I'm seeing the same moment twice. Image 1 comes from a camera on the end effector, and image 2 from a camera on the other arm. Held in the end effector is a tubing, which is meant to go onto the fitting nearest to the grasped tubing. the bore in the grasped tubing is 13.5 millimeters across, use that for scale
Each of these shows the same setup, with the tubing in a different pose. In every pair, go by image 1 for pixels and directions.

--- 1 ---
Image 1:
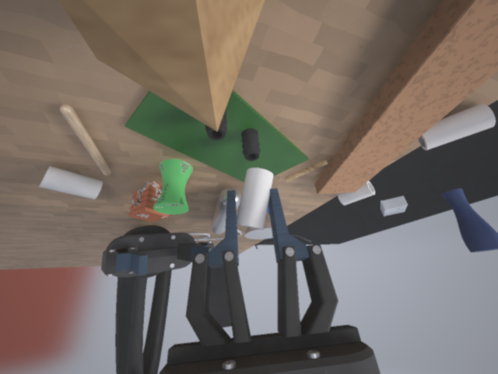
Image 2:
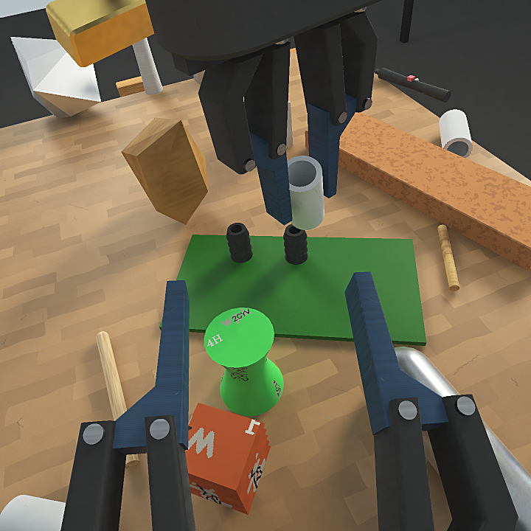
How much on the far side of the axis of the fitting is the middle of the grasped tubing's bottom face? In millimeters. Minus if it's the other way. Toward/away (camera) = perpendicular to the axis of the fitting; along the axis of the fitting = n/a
5.0
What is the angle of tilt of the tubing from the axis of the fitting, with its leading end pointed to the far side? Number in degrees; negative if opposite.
-12
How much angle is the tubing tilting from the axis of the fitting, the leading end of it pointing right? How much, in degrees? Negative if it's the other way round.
17
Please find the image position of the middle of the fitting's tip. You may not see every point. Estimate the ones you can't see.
(252, 156)

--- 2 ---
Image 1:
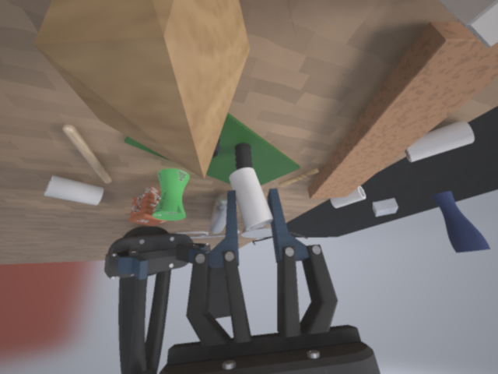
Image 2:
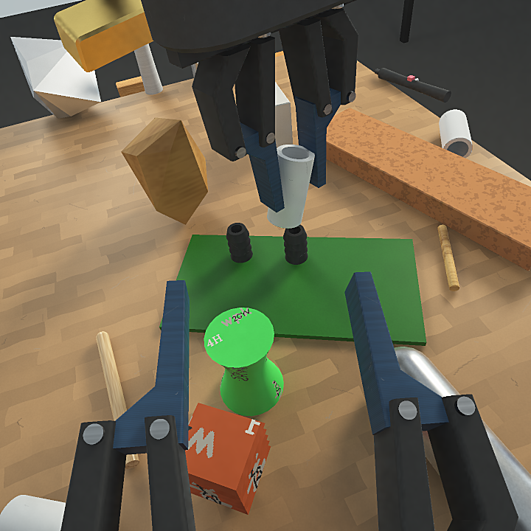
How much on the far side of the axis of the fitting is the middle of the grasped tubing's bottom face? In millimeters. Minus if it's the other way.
-5.2
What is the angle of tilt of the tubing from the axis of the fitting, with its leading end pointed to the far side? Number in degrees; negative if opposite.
-2
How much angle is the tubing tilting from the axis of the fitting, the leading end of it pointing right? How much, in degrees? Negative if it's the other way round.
-14
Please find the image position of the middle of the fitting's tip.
(244, 170)

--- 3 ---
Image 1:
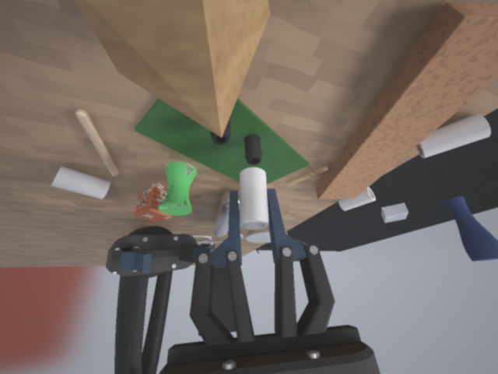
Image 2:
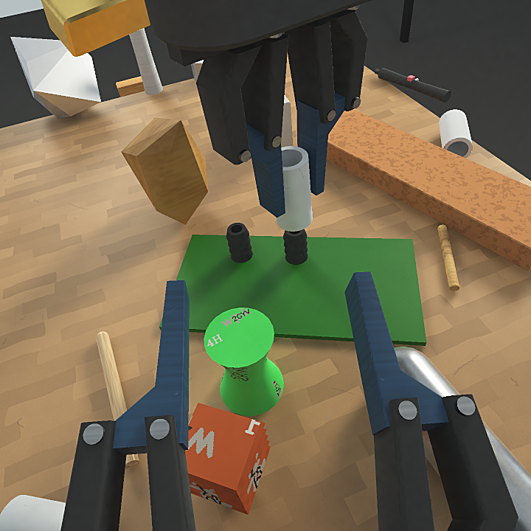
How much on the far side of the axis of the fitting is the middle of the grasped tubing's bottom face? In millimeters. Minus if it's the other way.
2.2
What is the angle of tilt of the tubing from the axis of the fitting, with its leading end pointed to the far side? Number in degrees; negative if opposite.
0
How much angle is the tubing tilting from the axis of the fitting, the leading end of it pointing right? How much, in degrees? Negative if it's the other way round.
2
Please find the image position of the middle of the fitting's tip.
(254, 161)

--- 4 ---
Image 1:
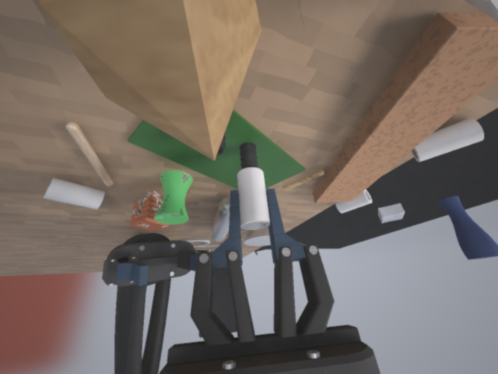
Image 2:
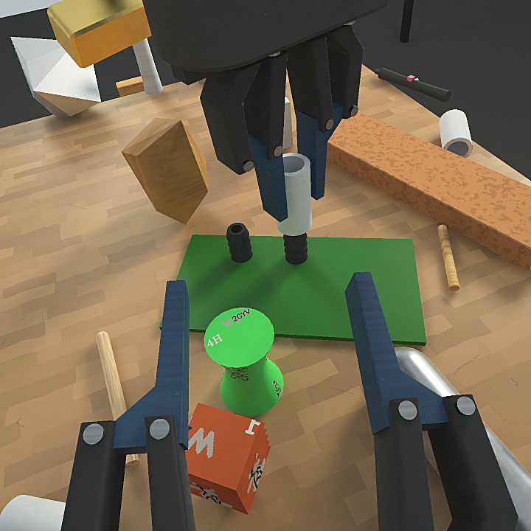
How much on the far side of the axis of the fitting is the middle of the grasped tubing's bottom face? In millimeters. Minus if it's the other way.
0.0
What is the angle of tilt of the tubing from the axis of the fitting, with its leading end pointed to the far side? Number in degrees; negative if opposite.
0
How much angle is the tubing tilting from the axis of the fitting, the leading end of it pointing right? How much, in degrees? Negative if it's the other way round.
0
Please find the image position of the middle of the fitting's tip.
(249, 169)
